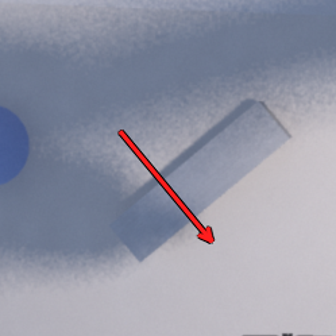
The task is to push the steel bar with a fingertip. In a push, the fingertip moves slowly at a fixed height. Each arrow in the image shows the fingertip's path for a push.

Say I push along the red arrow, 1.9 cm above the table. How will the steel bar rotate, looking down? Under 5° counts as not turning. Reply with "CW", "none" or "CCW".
CCW
